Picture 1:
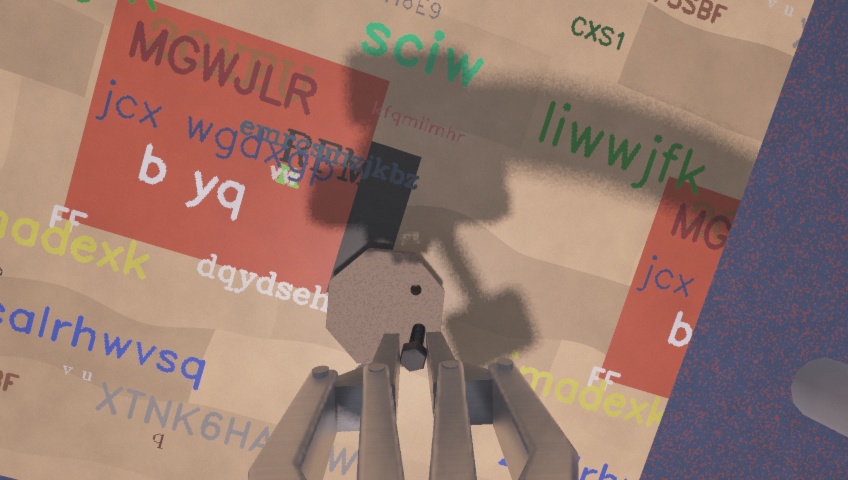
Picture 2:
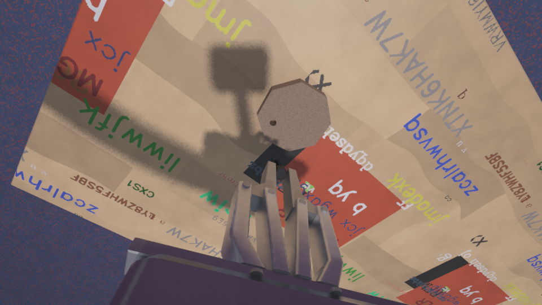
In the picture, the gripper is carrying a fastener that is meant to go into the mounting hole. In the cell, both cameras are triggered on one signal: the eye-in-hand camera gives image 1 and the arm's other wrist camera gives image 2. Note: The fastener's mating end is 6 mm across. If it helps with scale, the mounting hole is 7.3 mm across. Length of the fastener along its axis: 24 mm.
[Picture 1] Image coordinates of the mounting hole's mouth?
[415, 289]

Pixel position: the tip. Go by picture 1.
[419, 329]

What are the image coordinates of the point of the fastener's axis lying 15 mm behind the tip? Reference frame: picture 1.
[415, 347]

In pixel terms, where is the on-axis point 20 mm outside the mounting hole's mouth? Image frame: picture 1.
[416, 297]

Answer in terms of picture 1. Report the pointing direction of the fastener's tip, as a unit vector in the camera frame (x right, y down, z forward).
[0.08, -0.22, 0.97]

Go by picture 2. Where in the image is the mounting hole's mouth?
[273, 122]

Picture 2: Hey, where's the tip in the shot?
[274, 159]

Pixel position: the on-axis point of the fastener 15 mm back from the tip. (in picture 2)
[278, 168]

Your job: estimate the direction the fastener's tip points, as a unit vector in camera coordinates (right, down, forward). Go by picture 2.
[-0.17, -0.43, 0.89]

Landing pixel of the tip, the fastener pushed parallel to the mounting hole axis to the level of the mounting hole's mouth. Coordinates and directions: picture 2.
[273, 121]

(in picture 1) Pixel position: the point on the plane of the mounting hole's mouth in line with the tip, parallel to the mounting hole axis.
[415, 291]

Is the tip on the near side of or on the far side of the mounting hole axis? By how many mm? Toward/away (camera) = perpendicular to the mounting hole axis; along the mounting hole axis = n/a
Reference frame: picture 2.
near side, 1.1 mm

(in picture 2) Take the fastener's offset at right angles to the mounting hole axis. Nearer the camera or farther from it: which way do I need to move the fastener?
Farther from it.

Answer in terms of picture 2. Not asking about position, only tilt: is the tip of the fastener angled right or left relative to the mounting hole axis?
left

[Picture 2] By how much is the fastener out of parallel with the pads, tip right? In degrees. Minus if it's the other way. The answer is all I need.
-7

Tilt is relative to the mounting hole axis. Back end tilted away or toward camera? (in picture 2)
toward

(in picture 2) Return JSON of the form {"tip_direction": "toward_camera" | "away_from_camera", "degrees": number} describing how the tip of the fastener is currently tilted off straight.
{"tip_direction": "away_from_camera", "degrees": 5}

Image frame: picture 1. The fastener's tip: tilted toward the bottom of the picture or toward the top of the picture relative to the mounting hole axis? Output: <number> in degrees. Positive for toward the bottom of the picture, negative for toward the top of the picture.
-9

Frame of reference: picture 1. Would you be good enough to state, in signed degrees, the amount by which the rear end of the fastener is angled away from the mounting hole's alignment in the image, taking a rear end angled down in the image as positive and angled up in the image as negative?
+9°
